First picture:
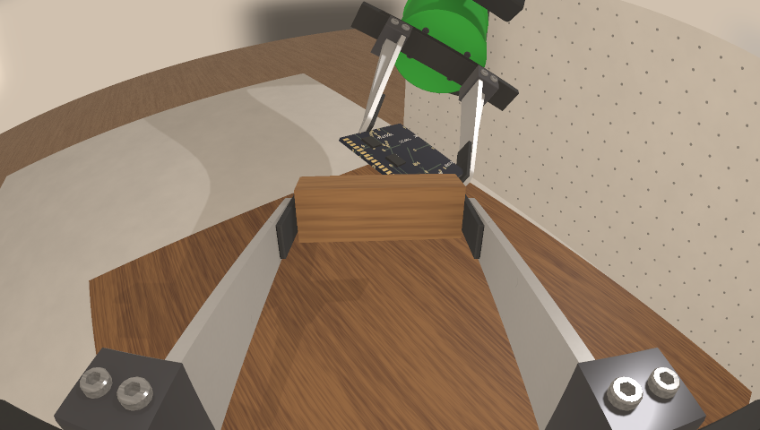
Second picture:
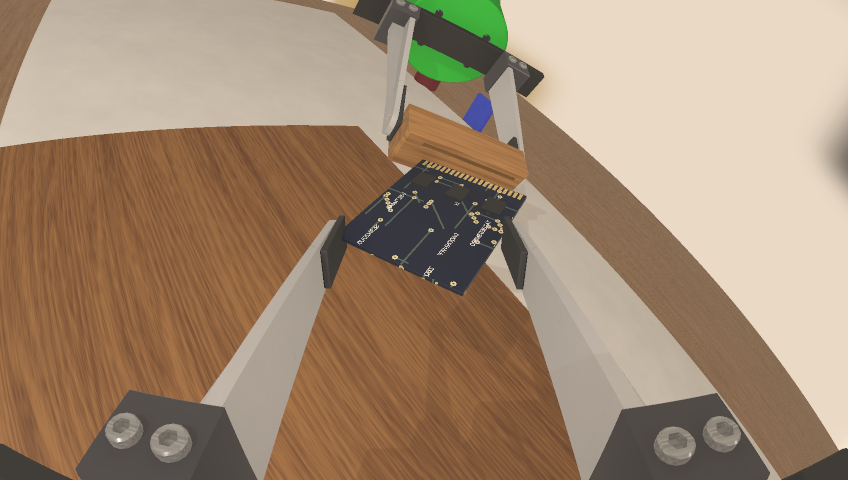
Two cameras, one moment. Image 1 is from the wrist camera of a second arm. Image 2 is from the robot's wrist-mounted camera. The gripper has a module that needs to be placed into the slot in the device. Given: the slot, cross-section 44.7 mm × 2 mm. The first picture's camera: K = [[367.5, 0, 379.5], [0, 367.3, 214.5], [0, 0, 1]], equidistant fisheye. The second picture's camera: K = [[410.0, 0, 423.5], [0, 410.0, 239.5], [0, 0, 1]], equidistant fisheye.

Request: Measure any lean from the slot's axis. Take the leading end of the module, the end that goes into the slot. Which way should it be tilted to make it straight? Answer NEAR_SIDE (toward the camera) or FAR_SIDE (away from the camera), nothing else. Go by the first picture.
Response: FAR_SIDE
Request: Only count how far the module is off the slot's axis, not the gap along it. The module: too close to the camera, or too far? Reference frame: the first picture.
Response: Too close
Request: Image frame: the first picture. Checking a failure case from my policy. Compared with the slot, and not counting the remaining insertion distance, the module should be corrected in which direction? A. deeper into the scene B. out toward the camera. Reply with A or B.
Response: A
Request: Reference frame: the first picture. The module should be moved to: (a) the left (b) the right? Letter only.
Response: a
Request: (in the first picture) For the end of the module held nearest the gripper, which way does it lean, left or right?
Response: right
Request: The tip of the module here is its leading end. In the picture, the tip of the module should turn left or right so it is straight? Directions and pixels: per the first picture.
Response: right
